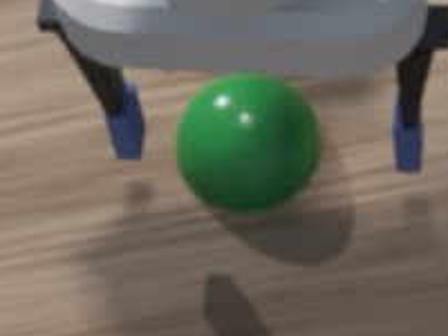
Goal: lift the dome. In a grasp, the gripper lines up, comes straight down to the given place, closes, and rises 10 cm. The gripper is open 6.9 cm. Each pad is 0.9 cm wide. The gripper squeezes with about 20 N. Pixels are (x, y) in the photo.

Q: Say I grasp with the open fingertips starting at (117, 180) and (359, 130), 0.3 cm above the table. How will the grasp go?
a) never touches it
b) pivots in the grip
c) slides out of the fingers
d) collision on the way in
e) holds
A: e
